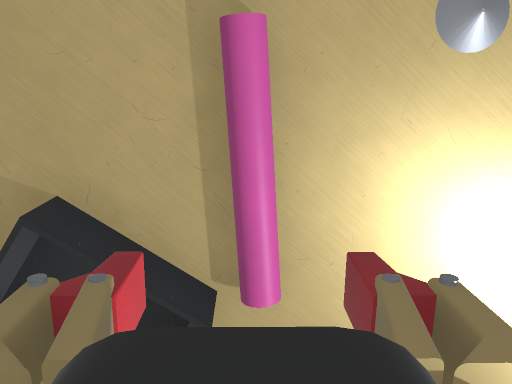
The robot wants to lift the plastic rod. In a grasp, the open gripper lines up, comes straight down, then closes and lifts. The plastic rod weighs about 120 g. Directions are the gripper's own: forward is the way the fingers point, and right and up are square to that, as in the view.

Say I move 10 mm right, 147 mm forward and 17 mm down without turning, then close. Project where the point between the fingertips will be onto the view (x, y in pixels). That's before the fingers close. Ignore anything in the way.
(261, 207)

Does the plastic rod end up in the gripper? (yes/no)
no

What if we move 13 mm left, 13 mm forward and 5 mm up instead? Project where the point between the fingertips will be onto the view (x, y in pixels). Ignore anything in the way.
(208, 250)

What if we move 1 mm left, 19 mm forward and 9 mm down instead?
(241, 280)

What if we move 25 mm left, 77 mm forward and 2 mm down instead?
(195, 215)
